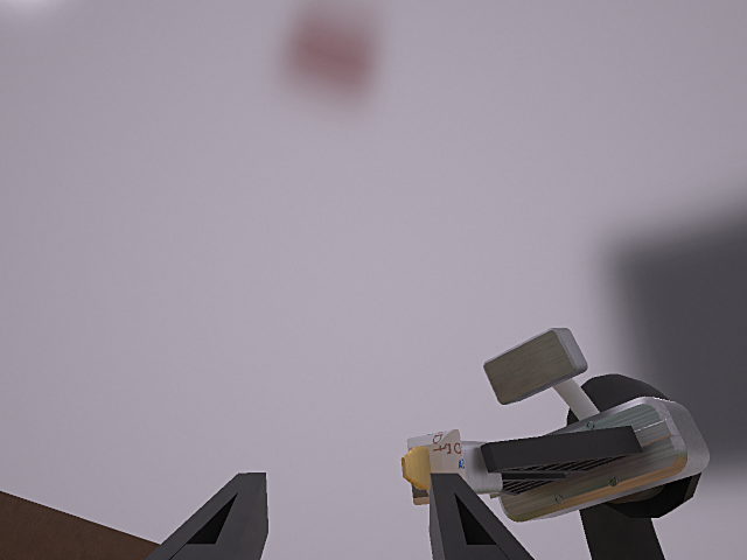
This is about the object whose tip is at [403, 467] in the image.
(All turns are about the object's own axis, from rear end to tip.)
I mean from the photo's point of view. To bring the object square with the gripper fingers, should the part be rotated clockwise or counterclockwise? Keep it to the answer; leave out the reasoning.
Counterclockwise
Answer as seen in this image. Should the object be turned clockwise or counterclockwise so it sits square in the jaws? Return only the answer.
Counterclockwise
